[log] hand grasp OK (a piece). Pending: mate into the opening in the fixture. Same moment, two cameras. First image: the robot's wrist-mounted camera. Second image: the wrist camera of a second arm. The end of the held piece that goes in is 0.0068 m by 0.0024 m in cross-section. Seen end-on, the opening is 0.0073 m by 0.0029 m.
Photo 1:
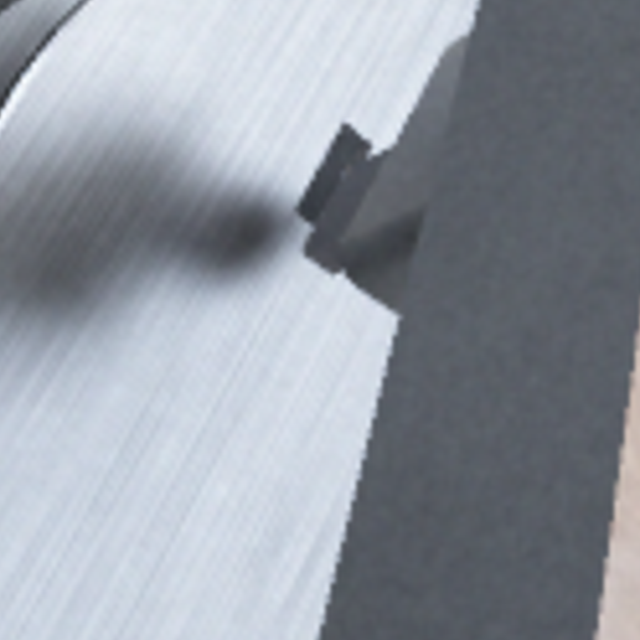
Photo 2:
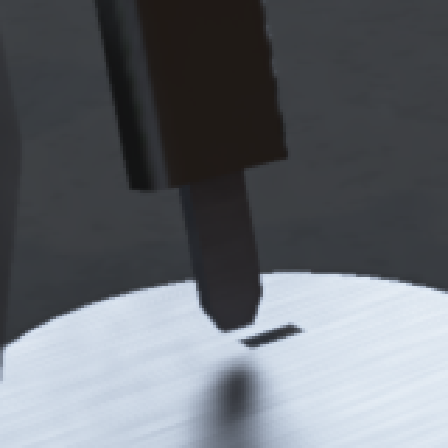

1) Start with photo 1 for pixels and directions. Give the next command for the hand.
Swing the piece's back end 8 degrees toward the bottom of the picture and 8 degrees further from the camera, pivoting on its tip. Move the piece 3 mm toward the top of the picture and 3 mm further from the camera. Then guide it straight in.
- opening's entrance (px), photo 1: [334, 177]
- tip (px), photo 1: [321, 230]
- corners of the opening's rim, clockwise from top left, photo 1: [344, 120], [373, 145], [324, 236], [293, 211]
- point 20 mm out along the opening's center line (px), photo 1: [518, 142]
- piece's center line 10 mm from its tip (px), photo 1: [388, 198]
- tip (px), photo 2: [236, 328]
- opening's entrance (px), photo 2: [271, 336]
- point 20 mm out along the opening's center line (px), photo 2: [261, 160]
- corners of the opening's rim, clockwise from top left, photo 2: [236, 341], [290, 323], [306, 331], [251, 349]
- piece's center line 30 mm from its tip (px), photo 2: [188, 48]
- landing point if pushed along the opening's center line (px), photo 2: [237, 347]
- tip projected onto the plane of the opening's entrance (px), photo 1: [303, 233]
